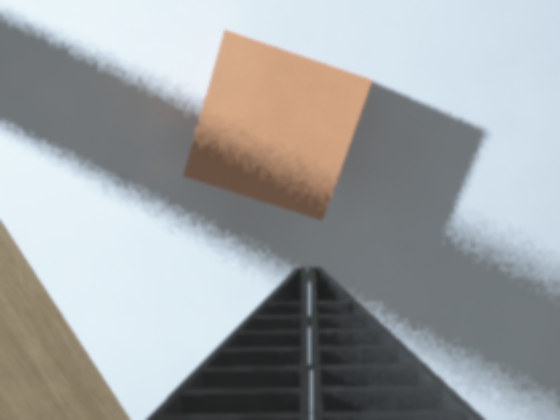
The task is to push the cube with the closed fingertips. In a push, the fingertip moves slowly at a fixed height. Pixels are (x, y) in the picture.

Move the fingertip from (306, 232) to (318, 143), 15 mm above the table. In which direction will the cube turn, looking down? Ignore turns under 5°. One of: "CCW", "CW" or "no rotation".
CCW

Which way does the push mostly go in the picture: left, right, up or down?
up
